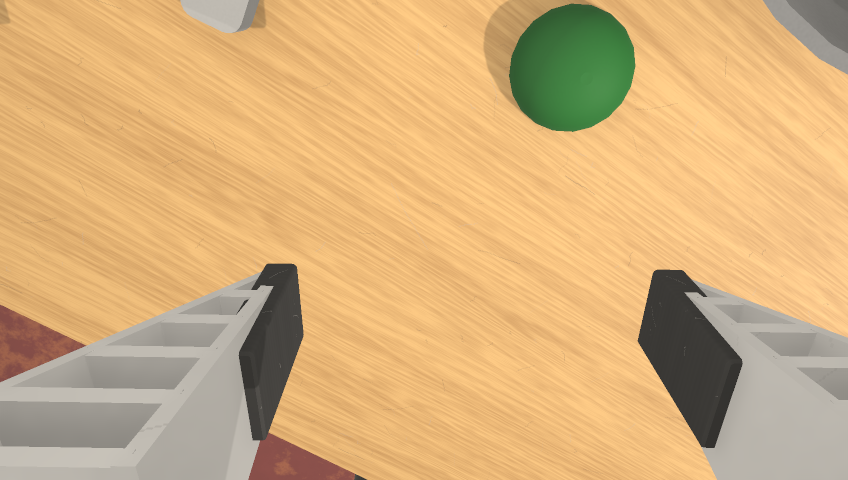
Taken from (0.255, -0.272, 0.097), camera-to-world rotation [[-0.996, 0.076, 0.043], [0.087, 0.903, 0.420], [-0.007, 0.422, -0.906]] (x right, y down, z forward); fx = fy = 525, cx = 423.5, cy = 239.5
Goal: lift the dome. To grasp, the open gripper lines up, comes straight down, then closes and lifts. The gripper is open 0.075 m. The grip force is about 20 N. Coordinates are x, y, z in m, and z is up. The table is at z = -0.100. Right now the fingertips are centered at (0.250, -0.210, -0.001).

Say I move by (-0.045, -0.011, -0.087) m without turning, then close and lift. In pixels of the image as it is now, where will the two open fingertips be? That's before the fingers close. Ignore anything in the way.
(473, 137) and (683, 141)

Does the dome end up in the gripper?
No
